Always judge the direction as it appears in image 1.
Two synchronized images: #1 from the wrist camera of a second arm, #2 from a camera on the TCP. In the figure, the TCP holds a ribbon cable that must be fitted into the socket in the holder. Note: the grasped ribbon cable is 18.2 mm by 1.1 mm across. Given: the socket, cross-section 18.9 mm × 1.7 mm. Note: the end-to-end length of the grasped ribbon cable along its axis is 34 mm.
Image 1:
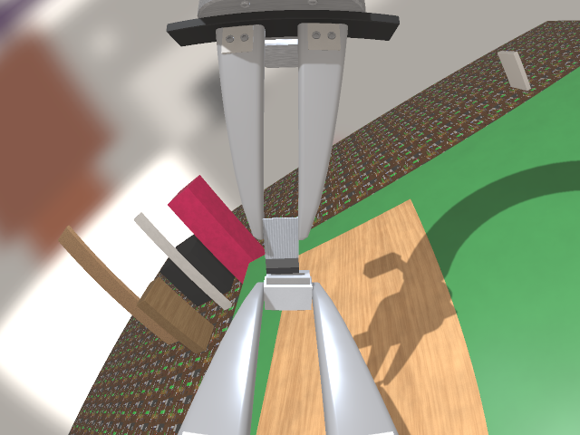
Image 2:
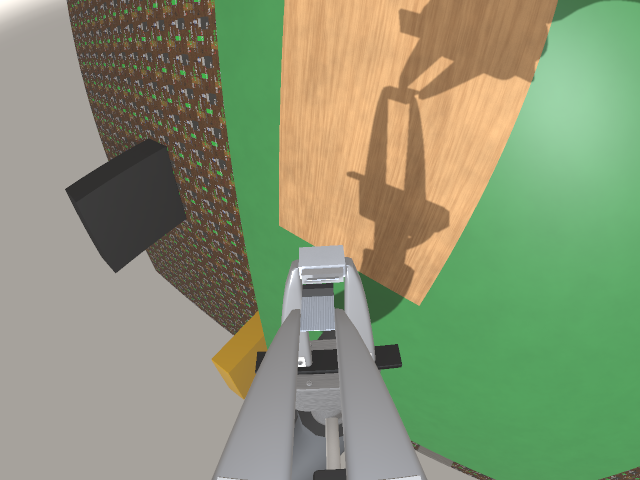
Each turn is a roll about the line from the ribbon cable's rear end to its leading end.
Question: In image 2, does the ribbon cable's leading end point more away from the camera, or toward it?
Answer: away
